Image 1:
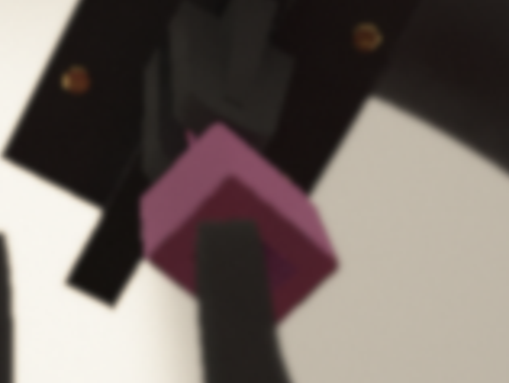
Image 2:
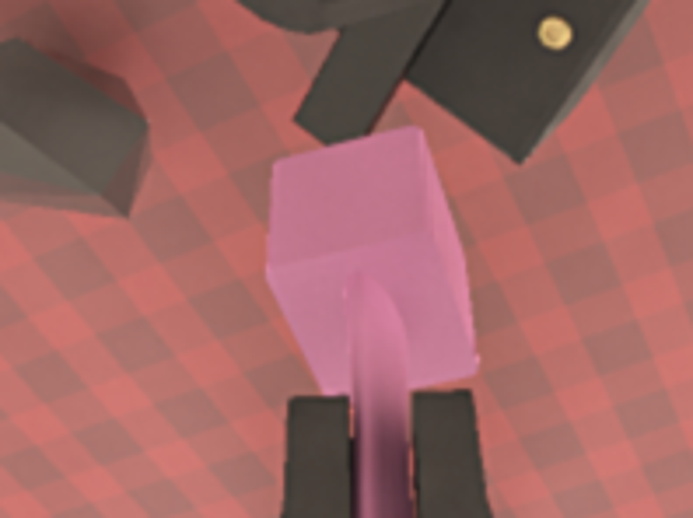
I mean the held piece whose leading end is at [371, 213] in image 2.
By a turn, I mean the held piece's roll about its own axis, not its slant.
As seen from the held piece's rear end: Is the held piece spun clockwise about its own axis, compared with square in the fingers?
no
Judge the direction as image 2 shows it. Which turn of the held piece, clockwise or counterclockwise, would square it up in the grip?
clockwise
